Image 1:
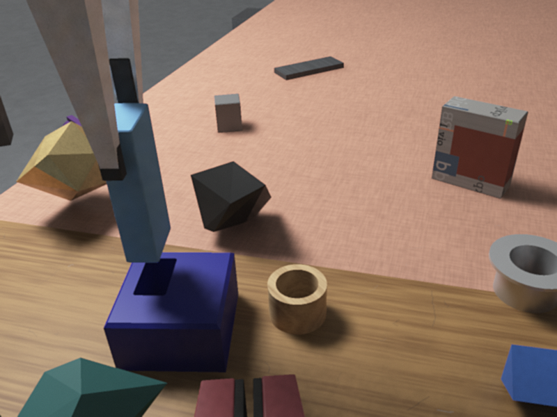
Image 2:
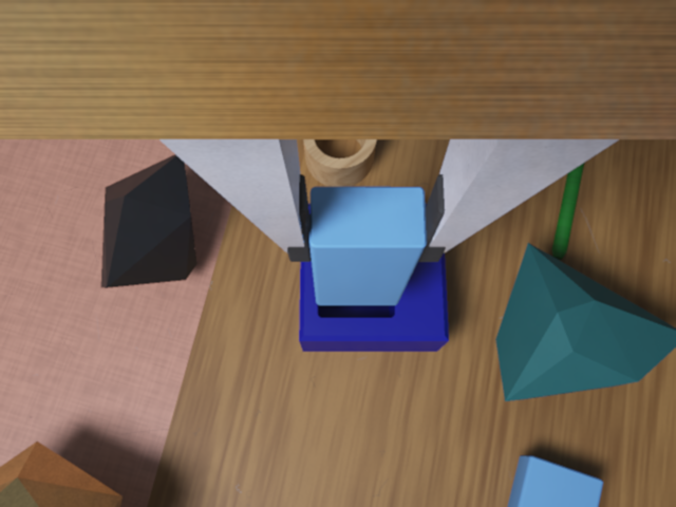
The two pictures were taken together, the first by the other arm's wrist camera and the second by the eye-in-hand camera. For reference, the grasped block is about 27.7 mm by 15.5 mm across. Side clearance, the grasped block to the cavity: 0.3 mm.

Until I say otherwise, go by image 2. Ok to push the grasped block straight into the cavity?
Yes. It's lined up and straight, so push it straight in.
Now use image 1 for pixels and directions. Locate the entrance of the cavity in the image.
(155, 276)
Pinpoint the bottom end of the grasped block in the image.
(149, 244)
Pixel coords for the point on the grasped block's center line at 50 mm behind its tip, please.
(129, 153)
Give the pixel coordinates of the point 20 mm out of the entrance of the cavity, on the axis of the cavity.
(149, 244)
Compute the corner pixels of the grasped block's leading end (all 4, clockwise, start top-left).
(142, 228), (170, 228), (158, 262), (127, 262)
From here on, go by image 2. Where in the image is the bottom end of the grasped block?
(357, 283)
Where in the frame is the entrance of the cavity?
(356, 296)
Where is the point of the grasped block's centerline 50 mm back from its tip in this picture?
(364, 238)
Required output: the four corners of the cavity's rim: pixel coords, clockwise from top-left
(317, 274), (394, 274), (395, 317), (317, 317)
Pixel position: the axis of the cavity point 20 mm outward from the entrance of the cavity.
(357, 283)
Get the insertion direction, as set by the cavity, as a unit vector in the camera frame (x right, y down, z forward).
[0.00, 0.28, 0.96]
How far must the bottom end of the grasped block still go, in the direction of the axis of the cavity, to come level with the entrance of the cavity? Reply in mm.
20 mm
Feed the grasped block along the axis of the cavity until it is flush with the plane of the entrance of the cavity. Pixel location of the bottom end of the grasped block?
(355, 295)
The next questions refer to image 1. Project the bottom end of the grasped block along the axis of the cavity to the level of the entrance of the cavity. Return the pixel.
(156, 275)
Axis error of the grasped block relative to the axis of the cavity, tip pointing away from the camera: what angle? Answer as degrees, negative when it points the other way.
0
